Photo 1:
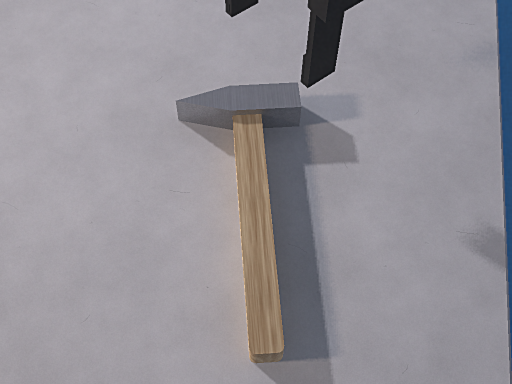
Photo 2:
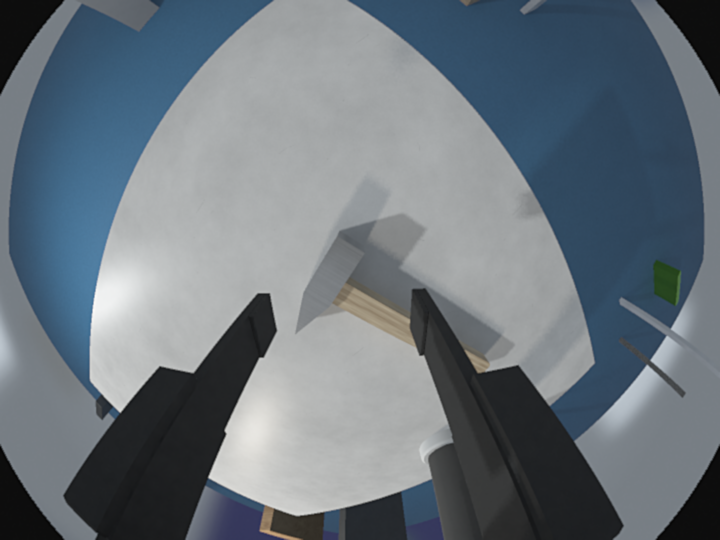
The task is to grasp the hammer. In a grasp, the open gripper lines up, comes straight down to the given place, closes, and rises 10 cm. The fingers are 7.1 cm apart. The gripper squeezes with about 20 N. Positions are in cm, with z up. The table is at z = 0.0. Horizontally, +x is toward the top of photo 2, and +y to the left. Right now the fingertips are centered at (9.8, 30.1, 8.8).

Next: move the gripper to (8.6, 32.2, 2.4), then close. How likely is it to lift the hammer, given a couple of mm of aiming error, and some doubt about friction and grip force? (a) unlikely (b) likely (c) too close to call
c

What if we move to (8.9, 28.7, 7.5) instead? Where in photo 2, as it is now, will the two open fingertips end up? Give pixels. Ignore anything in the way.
(304, 315) and (427, 311)

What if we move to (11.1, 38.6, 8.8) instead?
(153, 286) and (245, 285)

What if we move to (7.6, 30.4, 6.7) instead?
(284, 327) and (396, 324)

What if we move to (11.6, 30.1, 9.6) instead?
(264, 286) and (416, 282)
